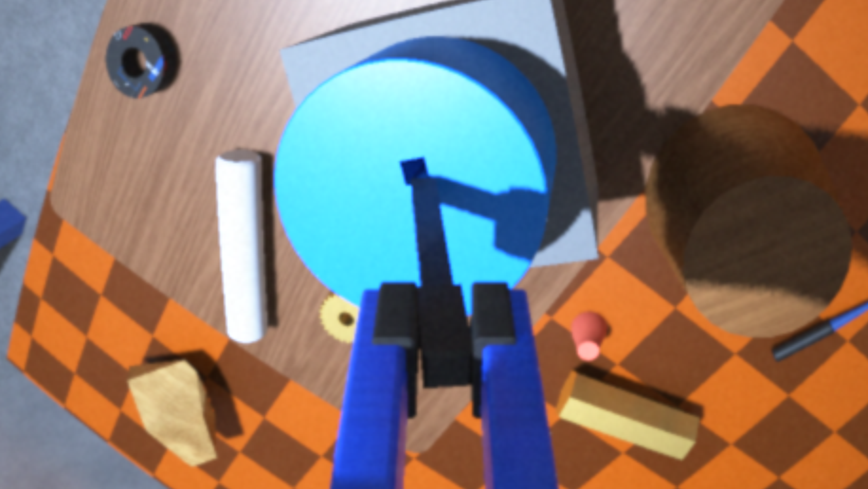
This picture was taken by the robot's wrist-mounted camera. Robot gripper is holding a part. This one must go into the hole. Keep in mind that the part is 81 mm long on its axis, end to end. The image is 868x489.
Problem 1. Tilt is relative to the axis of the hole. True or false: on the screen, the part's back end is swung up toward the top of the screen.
False

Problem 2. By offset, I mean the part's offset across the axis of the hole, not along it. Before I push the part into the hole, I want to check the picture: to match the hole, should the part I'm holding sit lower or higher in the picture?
higher

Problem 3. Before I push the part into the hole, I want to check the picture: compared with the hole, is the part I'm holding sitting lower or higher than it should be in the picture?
lower

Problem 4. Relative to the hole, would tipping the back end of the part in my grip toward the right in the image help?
No

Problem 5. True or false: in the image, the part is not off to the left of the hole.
True

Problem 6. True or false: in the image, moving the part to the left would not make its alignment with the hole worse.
True

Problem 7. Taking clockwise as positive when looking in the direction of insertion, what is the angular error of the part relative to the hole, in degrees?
14°
